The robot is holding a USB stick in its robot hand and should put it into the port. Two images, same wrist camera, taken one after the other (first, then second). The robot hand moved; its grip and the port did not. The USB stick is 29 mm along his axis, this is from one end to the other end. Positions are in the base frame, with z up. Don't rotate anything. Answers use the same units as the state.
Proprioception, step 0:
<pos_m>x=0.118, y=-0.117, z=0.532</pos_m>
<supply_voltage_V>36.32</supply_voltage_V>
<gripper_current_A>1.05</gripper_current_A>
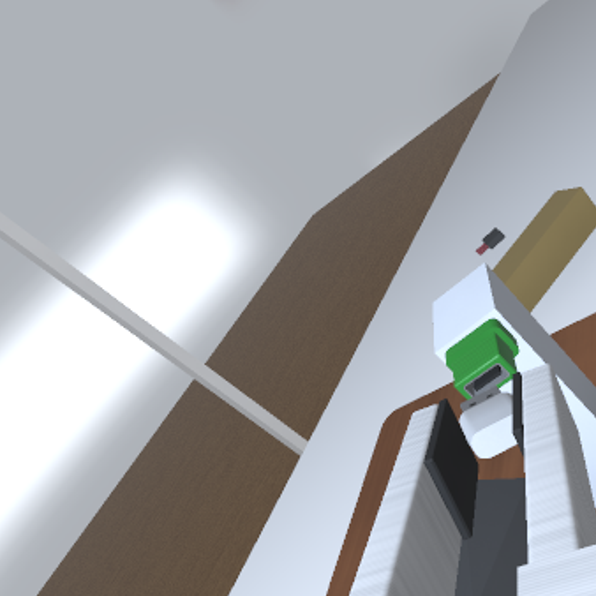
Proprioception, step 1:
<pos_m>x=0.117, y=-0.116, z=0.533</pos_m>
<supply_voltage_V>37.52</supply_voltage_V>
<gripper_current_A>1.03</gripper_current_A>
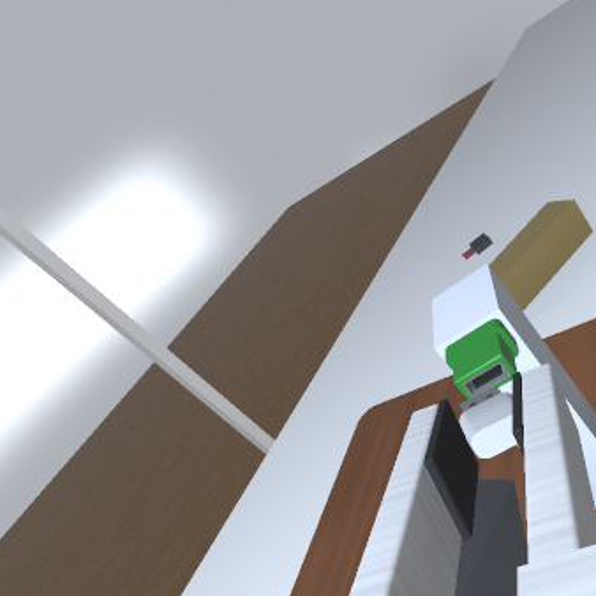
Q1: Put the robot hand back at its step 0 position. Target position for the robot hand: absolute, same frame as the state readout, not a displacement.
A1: x=0.118, y=-0.117, z=0.532
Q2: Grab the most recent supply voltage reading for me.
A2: 37.52 V
